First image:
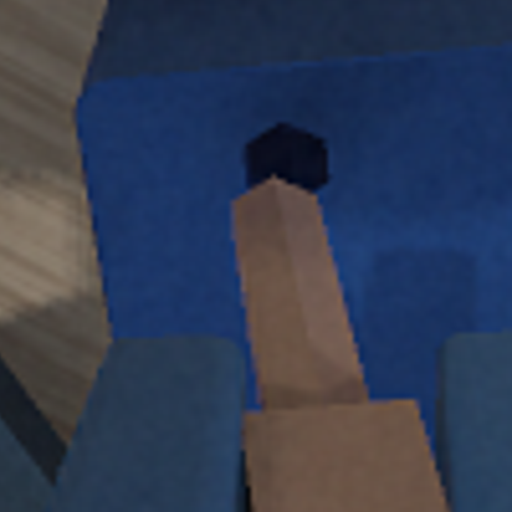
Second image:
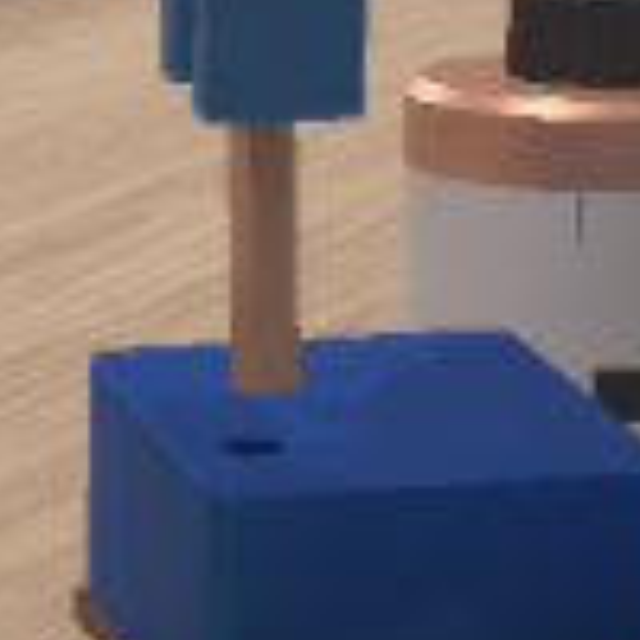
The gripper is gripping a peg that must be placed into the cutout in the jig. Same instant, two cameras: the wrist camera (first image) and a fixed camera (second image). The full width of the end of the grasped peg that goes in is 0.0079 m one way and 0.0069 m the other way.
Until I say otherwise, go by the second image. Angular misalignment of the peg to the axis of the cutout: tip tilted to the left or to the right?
right

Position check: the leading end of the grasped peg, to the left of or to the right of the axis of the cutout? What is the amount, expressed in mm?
right, 1.5 mm

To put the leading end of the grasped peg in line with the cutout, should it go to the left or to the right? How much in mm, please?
left, 1.5 mm

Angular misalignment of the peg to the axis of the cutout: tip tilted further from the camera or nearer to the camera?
nearer

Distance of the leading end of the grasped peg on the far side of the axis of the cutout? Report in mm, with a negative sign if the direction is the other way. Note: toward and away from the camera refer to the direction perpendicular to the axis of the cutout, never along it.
-0.5

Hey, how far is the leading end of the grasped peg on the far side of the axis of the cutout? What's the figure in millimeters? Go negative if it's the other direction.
-0.5

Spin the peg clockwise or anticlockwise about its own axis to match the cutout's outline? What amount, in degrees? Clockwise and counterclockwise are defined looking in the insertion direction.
anticlockwise, 4°
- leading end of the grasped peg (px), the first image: [275, 219]
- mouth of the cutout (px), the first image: [286, 164]
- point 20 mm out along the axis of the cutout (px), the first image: [281, 283]
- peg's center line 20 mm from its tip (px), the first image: [301, 346]
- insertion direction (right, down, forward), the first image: [0.01, -0.37, 0.93]
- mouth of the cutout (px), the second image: [251, 446]
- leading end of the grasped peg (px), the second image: [266, 387]
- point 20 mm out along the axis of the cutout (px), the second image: [255, 278]
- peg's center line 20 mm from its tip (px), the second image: [263, 213]
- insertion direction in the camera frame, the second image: [-0.02, 0.94, 0.34]
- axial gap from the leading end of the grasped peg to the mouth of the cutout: 7.3 mm
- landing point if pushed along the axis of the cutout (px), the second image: [264, 448]
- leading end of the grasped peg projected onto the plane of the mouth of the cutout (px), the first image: [277, 179]

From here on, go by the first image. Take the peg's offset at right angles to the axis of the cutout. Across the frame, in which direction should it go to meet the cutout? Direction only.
right

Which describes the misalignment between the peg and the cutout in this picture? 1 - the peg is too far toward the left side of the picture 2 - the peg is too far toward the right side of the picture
1
